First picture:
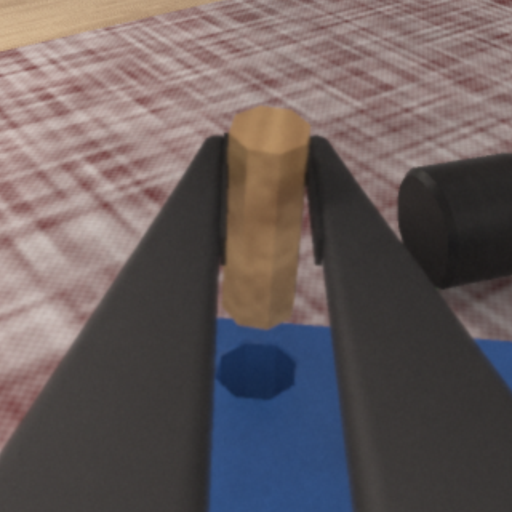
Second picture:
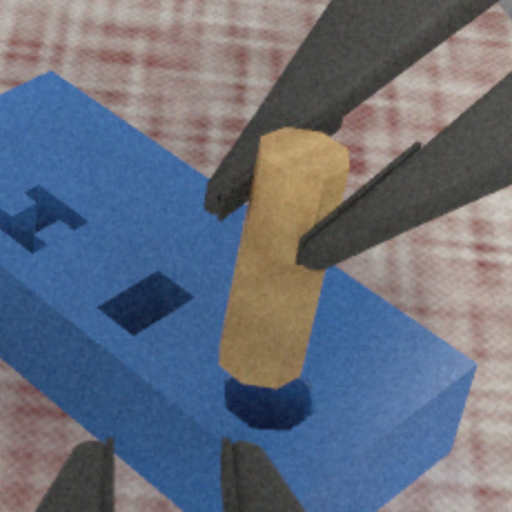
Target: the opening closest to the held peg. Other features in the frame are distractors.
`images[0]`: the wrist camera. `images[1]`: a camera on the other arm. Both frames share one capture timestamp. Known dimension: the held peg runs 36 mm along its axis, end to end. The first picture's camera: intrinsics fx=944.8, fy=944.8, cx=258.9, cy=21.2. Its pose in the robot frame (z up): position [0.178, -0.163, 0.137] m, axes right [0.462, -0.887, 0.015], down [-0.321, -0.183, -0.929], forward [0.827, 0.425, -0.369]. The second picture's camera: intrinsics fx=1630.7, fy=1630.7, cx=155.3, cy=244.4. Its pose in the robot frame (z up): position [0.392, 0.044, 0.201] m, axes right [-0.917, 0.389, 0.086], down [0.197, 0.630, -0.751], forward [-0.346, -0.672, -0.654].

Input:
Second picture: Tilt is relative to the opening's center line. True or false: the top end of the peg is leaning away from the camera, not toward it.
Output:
True
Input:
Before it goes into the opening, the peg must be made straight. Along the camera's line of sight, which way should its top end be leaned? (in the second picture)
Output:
Toward the camera
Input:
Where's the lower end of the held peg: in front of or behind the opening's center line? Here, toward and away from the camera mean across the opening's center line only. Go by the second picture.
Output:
In front
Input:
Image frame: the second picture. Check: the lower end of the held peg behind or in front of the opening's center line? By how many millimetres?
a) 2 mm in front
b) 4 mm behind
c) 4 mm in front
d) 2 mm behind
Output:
c
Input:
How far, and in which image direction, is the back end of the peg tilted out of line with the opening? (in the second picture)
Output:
2° to the right
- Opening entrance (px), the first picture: (256, 368)
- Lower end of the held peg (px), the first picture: (258, 301)
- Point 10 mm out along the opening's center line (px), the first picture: (257, 321)
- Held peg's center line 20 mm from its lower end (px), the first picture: (264, 211)
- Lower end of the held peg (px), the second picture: (259, 360)
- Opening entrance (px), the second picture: (268, 395)
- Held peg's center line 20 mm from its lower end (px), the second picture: (283, 250)
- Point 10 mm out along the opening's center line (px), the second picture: (277, 349)
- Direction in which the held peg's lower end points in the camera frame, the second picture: [-0.13, 0.82, 0.56]
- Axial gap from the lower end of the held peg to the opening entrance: 11 mm
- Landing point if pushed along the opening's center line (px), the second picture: (250, 410)
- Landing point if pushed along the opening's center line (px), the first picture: (257, 351)
